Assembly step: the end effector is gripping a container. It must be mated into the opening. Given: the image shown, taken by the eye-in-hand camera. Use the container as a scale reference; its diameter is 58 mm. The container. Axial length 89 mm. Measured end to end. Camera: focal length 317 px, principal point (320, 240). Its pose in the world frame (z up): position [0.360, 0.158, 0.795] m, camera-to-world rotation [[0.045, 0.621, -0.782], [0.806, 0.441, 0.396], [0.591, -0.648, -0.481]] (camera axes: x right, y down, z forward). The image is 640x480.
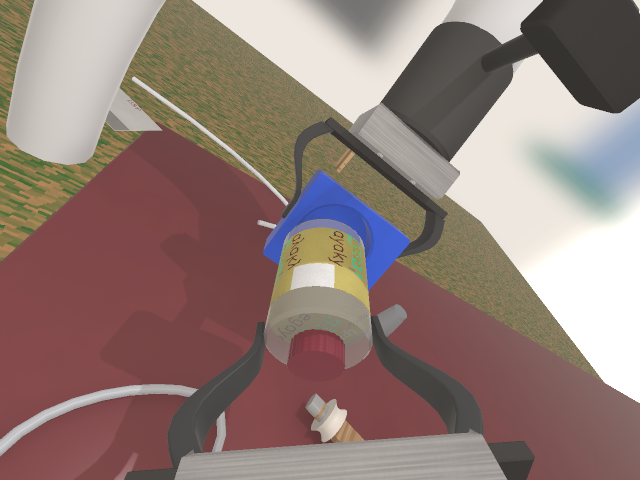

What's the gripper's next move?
Tilt the container's tail end 11° right and 18° closer to the camera, pivoting on its leading end. Shift the container 8.3 mm right and 5.7 mm farther from the camera. Then push it straight in.
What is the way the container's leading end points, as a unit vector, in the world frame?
[-1.00, 0.08, 0.06]
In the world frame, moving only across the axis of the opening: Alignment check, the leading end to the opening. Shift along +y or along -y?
+y
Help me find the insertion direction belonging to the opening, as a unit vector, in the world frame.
[-0.94, 0.18, -0.28]
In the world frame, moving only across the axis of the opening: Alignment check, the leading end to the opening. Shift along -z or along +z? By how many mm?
+z, 2.8 mm
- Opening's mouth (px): (333, 244)
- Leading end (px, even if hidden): (323, 250)
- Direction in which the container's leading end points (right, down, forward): [0.05, -0.62, 0.78]
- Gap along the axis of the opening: 22.6 mm
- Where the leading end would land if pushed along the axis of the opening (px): (321, 240)
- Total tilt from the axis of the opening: 21°
